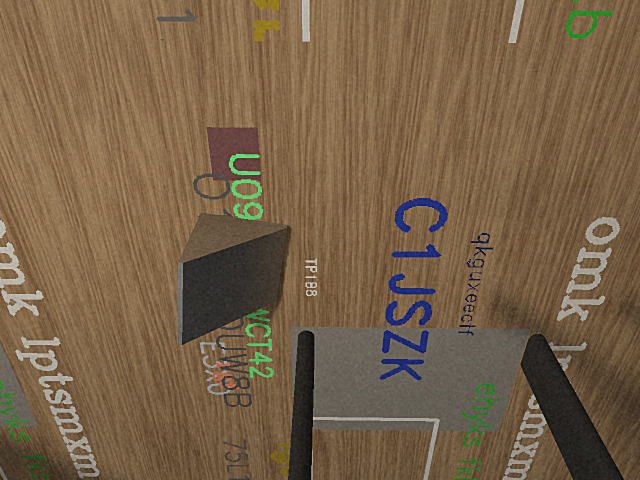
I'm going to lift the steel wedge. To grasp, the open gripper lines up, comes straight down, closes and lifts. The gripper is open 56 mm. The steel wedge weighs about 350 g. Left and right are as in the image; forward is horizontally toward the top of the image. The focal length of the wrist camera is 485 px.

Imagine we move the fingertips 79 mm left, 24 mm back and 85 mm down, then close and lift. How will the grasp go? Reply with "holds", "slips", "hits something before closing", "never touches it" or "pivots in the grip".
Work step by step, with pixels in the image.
Open fingertips: (142, 248) and (267, 250)
Their height above the table: 23 mm
Way in: clear.
The fingers overlap it by 20 mm from their tips.
Width at the pads: 21 mm
Once gripped, the pads press on it about 25° from head-on.
Weight: about 350 g
Center of mass: (223, 272), 20 mm horizontally from the middle of where it's gripped
That's more twist than the pads can resist.
Answer: pivots in the grip
